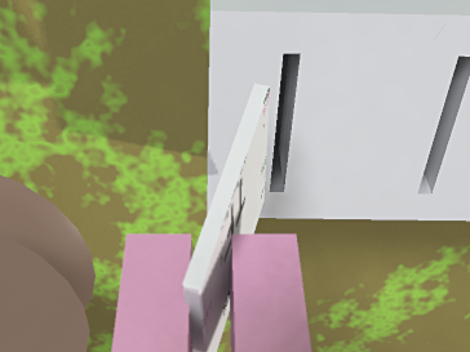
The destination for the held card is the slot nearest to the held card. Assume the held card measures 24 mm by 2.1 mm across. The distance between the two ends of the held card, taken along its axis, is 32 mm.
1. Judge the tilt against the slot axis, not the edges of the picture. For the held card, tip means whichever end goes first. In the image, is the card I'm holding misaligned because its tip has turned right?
Yes
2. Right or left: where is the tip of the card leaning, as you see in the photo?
right
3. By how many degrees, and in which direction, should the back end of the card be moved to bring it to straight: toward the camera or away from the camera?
12°, toward the camera
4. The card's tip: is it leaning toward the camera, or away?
toward
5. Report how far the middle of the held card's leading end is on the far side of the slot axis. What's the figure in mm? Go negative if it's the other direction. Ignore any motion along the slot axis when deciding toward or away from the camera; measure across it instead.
-2.0
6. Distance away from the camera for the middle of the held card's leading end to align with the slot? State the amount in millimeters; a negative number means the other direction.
2.0
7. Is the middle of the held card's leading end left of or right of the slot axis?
Left
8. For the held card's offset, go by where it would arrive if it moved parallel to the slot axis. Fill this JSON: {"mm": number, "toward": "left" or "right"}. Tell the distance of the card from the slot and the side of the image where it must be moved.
{"mm": 3.8, "toward": "right"}
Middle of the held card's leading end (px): (260, 147)
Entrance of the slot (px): (283, 128)
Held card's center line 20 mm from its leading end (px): (223, 258)
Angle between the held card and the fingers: 21°
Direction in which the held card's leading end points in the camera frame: [0.28, -0.84, 0.46]
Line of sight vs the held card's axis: 49°
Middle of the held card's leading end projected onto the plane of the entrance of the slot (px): (257, 120)
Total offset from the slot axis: 4.3 mm
